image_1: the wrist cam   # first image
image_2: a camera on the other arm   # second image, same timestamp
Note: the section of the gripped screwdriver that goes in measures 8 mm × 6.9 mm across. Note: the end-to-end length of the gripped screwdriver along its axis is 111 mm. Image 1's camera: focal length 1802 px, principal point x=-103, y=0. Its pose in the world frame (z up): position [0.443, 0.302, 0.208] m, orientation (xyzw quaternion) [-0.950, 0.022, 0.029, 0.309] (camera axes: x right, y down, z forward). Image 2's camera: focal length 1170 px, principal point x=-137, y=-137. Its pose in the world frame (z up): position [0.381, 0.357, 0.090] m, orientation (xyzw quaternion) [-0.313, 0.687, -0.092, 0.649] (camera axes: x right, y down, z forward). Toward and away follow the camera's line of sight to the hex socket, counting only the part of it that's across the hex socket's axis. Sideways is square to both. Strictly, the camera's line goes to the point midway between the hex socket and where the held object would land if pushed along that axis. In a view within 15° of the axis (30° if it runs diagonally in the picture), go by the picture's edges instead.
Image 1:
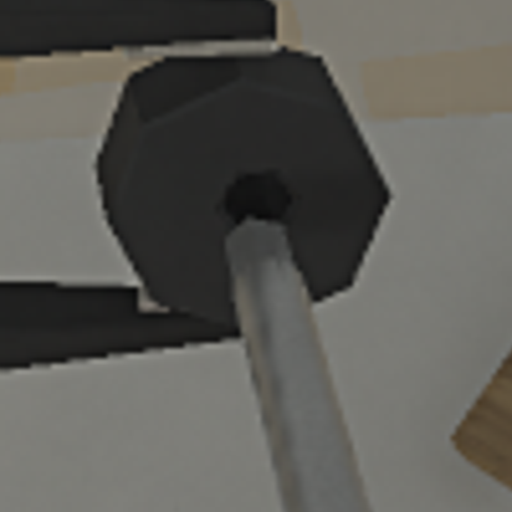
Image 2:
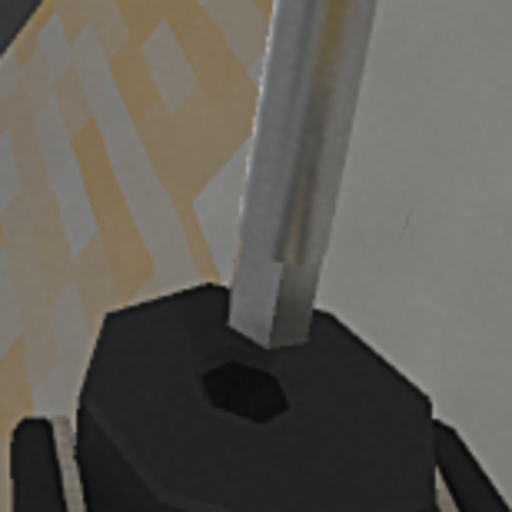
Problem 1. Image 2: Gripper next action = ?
Tilt the gripped screwdriver's back end 2° left, pivoting on its tip. Twist it 17° counterclockwise, as seen from its back end. Move the gripped screwdriver 1.1 mm left and 1.4 mm to the far side. Then guide it straight in.
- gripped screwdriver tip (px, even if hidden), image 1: x=256, y=244
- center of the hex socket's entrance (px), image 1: x=258, y=205
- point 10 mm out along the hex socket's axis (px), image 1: x=273, y=245
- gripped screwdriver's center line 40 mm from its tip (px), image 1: x=312, y=457
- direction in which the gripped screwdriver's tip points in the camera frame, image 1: [0.05, -0.38, 0.92]
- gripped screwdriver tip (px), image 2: x=266, y=323
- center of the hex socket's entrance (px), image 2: x=245, y=383
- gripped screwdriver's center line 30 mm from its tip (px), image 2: x=317, y=42
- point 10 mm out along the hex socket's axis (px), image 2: x=256, y=298
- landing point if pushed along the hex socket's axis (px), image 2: x=256, y=396
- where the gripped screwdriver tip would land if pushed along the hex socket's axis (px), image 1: x=244, y=210
